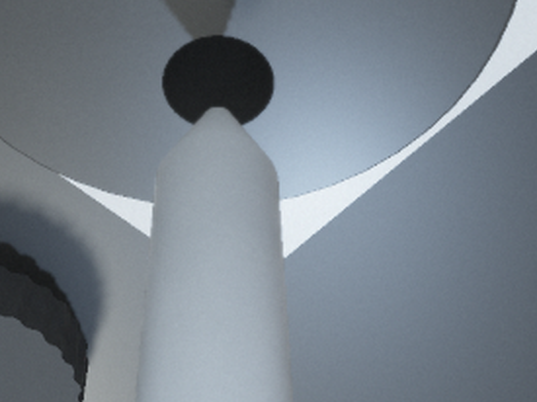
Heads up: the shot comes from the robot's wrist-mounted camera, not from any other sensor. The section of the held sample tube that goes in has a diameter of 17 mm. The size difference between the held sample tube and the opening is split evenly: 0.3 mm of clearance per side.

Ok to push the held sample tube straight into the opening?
Yes. It's lined up and straight, so push it straight in.
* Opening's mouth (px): [218, 83]
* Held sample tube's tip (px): [217, 118]
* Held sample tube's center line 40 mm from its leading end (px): [215, 322]
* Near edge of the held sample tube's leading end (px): [217, 106]
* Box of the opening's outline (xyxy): [162, 35, 274, 129]
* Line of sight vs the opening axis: 34°
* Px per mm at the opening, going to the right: 6.4
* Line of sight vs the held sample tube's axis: 36°
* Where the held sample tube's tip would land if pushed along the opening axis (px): [218, 85]
